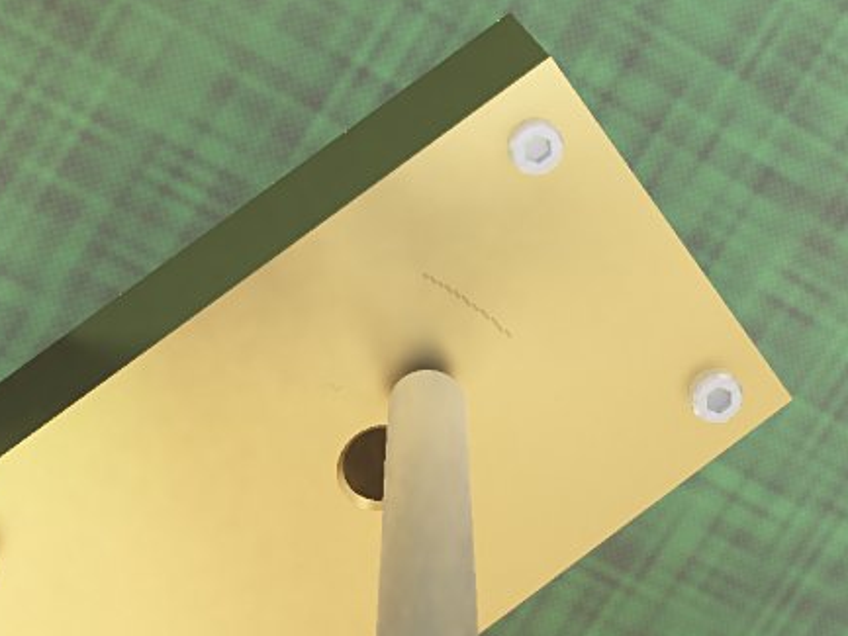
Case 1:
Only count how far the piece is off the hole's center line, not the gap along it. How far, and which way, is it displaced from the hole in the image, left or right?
5.1 mm right
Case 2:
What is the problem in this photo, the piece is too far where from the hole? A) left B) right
B
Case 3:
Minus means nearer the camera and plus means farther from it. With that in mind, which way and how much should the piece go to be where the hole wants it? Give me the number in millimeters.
+5.9 mm
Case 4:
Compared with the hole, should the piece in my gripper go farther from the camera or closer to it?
It should go farther from the camera.
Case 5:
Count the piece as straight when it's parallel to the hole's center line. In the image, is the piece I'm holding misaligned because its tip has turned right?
Yes
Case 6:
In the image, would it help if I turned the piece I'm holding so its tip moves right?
No
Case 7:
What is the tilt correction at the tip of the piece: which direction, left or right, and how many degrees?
Left, 8.5°
